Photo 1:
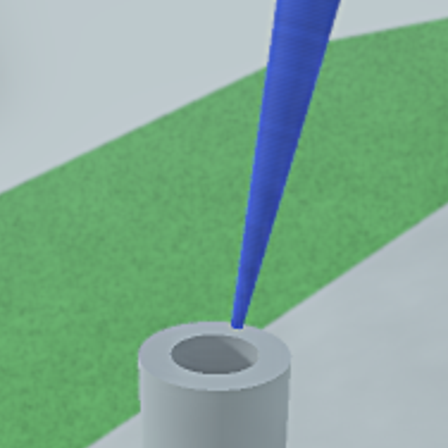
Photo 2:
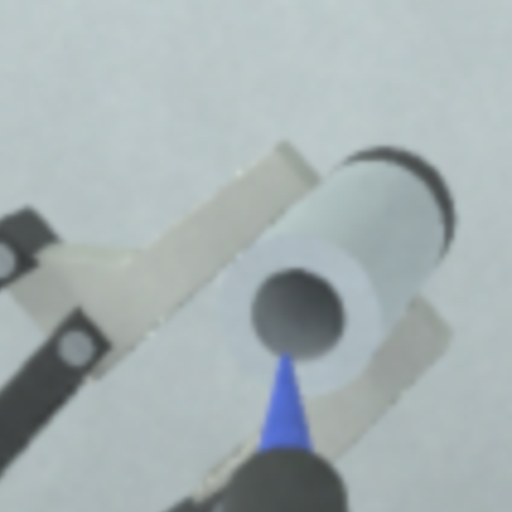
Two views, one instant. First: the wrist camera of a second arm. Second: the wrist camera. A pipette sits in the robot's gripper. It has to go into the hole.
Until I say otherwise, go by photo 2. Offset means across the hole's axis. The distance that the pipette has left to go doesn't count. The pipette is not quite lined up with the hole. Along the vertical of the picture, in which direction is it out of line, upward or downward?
Downward
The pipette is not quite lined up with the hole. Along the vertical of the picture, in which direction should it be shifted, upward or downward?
Upward
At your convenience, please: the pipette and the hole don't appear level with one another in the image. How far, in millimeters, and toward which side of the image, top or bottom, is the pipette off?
Toward the bottom, 3.8 mm
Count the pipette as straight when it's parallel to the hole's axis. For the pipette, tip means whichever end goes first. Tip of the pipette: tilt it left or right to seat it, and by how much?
Right by 14°
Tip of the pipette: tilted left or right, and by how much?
Left by 14°
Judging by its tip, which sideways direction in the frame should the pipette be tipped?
Right
